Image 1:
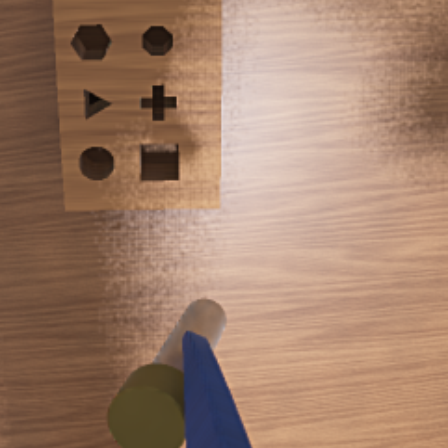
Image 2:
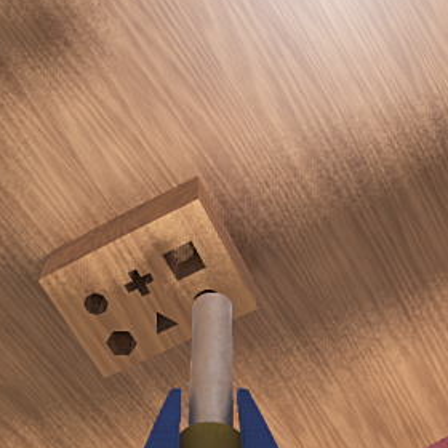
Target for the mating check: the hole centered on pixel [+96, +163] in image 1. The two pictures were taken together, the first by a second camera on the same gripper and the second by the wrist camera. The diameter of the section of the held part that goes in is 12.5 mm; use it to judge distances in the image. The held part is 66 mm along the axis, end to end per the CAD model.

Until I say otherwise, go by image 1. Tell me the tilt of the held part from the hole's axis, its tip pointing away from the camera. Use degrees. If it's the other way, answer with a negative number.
+8
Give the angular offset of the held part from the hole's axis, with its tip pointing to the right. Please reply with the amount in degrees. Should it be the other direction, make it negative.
+14
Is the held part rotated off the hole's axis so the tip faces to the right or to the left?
Right
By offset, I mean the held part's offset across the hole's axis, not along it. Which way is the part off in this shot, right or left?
It's off to the right.
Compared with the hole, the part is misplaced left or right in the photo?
Right
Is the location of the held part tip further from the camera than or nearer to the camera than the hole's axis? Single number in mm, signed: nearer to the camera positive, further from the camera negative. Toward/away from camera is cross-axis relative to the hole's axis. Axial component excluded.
-15.6
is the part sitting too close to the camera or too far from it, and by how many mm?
too far from the camera, 15.6 mm
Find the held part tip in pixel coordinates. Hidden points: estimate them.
(205, 319)
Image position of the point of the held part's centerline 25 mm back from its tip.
(186, 352)
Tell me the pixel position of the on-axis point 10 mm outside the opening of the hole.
(94, 172)
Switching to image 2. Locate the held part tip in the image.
(212, 306)
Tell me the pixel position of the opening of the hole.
(208, 302)
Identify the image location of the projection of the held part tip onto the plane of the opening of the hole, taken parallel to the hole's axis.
(207, 218)
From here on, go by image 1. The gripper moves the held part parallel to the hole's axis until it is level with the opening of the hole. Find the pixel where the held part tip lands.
(195, 207)
